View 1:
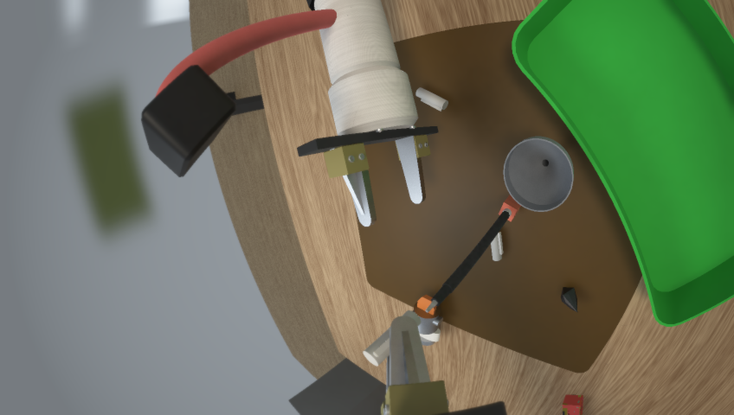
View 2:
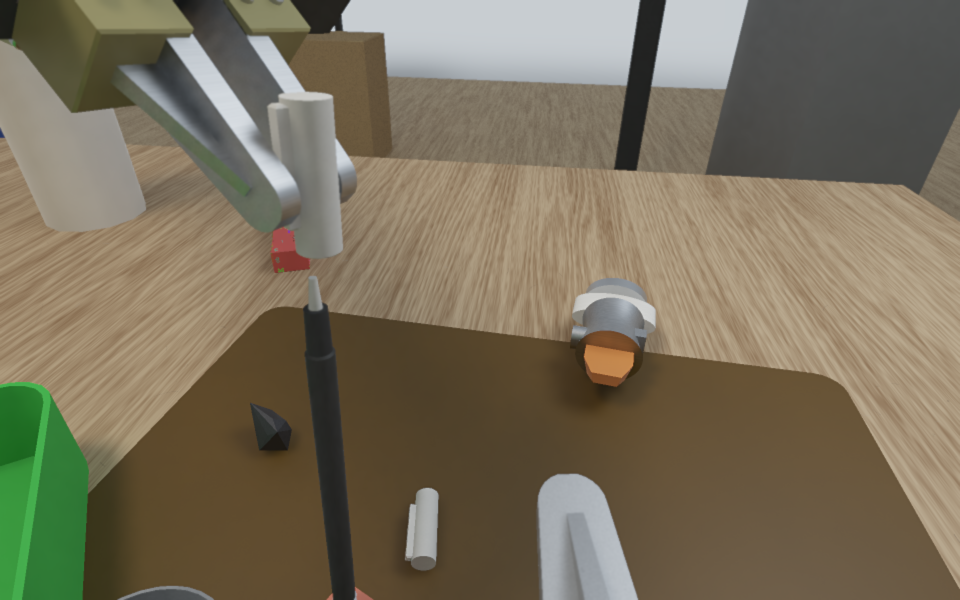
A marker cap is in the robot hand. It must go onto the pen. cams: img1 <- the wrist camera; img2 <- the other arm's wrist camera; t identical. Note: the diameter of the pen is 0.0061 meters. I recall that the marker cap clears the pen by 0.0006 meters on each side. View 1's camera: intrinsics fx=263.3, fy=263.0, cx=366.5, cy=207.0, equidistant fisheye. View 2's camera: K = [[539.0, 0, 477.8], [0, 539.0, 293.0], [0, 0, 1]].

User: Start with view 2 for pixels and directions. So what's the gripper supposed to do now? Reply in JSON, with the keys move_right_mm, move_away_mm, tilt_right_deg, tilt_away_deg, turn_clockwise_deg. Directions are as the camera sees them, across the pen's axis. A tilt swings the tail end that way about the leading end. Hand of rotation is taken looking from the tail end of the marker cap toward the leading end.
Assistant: {"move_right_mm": -2.1, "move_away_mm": 1.9, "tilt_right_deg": 0, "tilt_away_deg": 0, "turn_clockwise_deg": 0}
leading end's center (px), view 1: [413, 317]
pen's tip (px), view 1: [426, 311]
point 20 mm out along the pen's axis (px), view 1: [401, 336]
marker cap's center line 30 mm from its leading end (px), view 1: [372, 356]
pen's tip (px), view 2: [312, 277]
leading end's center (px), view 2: [319, 250]
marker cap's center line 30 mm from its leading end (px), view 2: [306, 102]
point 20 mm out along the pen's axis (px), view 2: [303, 189]
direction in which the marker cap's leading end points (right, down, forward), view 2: [-0.06, 0.88, 0.47]
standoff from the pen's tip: 7 mm
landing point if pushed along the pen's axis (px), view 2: [322, 280]
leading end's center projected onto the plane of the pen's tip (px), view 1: [422, 308]
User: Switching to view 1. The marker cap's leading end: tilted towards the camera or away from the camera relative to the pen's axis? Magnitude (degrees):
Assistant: 0°
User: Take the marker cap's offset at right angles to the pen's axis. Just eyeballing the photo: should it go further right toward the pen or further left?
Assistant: It should go further right.
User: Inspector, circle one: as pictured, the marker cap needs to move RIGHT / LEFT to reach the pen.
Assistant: Right
